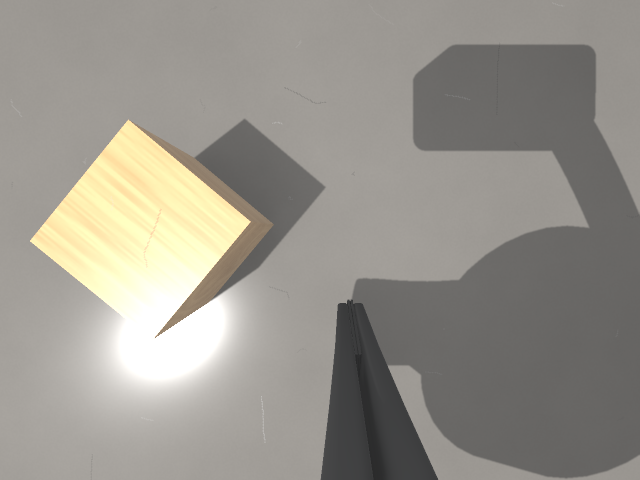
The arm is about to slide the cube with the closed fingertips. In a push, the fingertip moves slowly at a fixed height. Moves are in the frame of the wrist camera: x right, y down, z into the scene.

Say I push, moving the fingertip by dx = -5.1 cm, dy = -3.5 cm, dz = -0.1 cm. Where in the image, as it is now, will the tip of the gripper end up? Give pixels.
(193, 213)

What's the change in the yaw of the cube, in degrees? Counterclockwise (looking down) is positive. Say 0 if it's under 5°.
32
